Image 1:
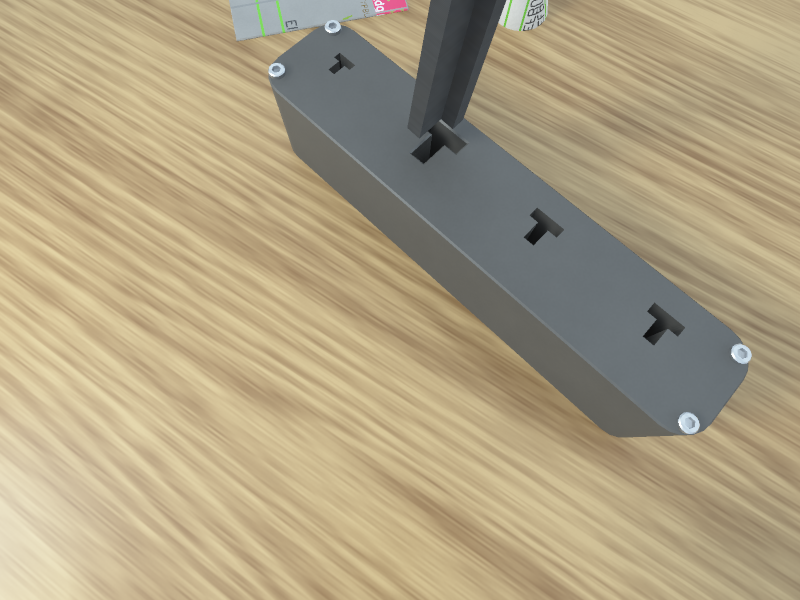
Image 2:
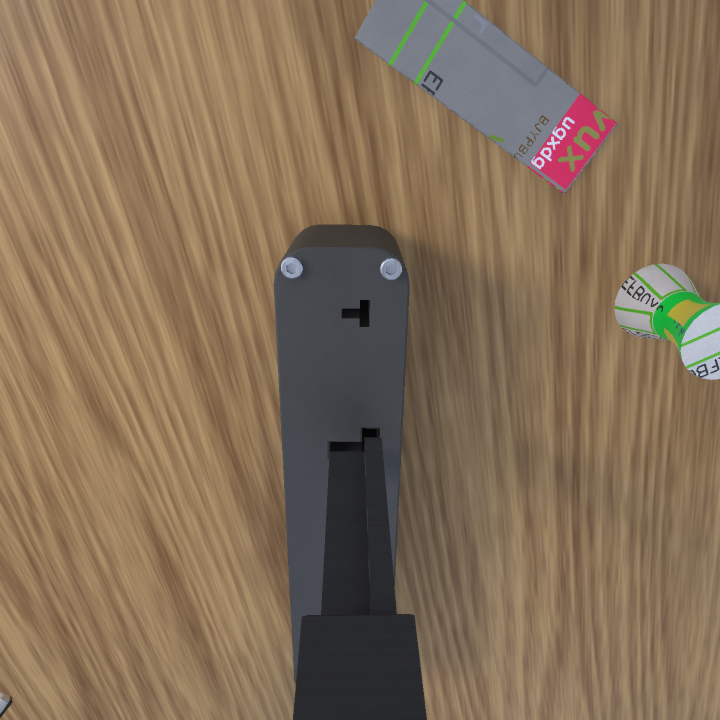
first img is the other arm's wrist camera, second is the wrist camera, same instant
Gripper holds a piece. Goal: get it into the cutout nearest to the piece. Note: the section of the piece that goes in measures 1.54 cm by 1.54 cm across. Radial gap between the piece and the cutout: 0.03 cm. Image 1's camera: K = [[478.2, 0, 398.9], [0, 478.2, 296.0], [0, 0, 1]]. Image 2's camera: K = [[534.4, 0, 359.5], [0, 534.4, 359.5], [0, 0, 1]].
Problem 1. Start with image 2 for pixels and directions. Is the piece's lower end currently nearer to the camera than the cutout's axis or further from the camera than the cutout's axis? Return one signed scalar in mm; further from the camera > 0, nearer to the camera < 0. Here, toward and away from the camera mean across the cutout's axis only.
-3.3

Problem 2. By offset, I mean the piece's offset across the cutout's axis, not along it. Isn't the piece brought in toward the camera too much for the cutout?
Yes

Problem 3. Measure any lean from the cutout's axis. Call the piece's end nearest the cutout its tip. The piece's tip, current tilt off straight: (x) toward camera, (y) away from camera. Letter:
x

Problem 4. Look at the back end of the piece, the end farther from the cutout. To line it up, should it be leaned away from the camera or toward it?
Toward it

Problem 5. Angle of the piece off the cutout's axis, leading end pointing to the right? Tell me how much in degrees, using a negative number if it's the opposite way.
-1.1

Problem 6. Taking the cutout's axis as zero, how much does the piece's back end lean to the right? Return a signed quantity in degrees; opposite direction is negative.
1.1
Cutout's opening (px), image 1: [433, 142]
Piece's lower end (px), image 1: [429, 120]
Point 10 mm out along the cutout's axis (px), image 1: [436, 123]
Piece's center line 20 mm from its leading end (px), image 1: [439, 77]
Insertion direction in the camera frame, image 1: [-0.01, 0.30, 0.95]
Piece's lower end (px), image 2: [355, 456]
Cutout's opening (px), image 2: [354, 450]
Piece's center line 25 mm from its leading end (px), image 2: [356, 517]
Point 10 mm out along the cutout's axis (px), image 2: [353, 469]
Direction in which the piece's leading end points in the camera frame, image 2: [-0.02, -0.48, 0.88]
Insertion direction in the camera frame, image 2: [0.00, -0.39, 0.92]
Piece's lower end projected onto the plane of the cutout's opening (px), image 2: [355, 441]
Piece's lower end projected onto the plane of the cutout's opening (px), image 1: [427, 136]

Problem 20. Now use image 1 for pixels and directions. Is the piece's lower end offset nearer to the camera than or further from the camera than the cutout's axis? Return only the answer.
Further

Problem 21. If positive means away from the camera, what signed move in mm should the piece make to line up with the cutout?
-2.3 mm
